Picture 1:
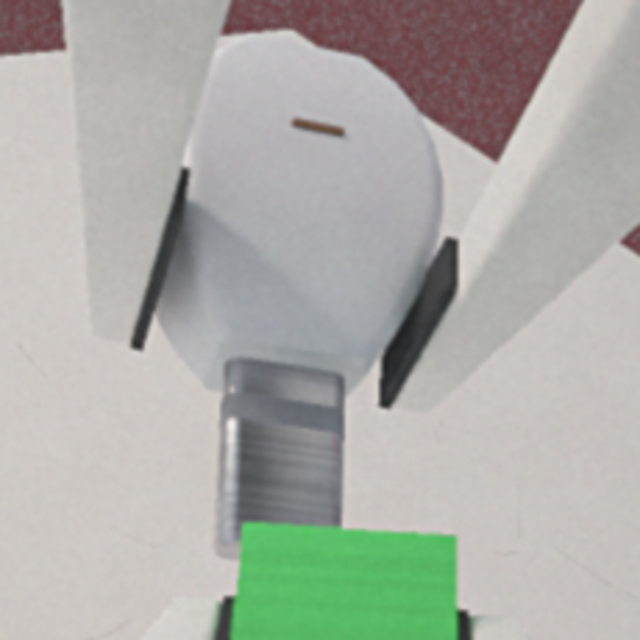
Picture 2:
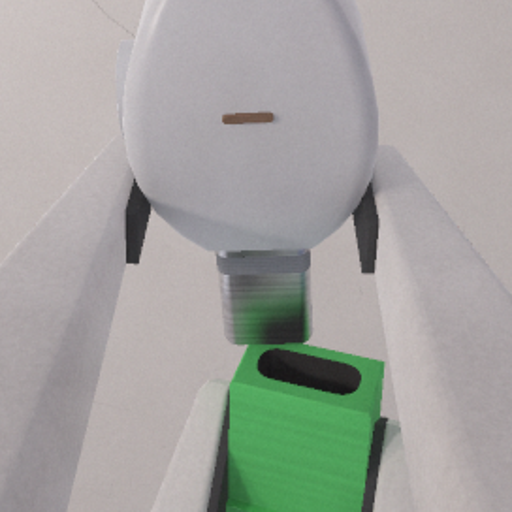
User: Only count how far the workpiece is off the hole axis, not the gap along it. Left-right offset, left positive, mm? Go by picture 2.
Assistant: 6.3 mm
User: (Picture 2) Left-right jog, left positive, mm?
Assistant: -6.3 mm
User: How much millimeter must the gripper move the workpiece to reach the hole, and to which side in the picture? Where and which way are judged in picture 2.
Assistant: 6.3 mm to the right
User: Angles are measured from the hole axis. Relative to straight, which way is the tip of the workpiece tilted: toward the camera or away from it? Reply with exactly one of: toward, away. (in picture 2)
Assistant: away
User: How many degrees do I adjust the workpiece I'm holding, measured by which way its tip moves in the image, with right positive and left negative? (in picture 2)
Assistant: -4°
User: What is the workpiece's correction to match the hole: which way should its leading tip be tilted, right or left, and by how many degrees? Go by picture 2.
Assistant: Left, 4 degrees
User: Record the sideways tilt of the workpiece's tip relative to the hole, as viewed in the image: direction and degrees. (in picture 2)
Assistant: Right, 4°
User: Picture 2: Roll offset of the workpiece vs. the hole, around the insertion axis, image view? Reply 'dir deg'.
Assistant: ccw 16
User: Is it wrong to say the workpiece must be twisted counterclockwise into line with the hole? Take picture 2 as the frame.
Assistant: Yes
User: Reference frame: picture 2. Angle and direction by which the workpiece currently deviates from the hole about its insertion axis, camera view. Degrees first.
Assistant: 16° counterclockwise
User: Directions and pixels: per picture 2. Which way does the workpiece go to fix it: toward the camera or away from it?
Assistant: Toward the camera, 5.9 mm.
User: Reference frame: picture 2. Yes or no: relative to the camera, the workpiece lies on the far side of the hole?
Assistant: Yes
